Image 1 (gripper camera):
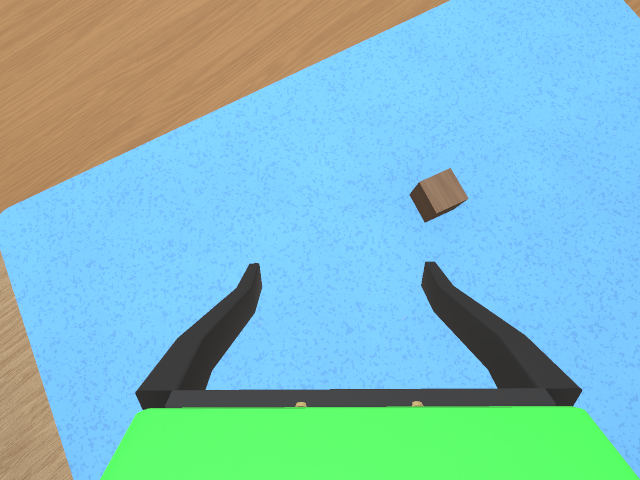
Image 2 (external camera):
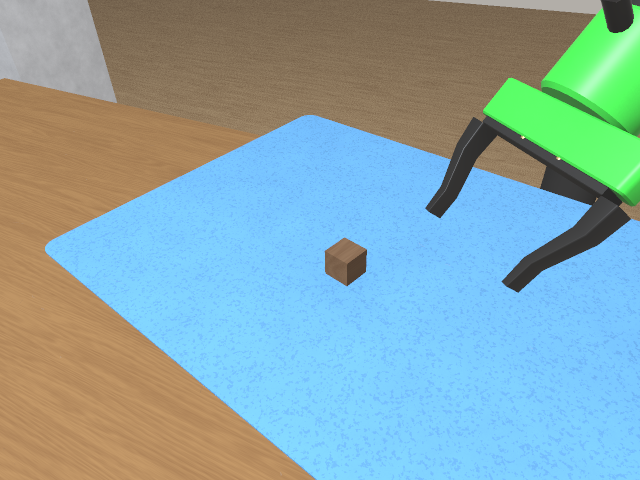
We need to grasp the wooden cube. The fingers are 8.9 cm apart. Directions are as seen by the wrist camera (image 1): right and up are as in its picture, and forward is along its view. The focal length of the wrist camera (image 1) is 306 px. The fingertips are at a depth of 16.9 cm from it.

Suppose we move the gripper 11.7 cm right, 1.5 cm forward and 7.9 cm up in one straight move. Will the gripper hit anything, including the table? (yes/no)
no
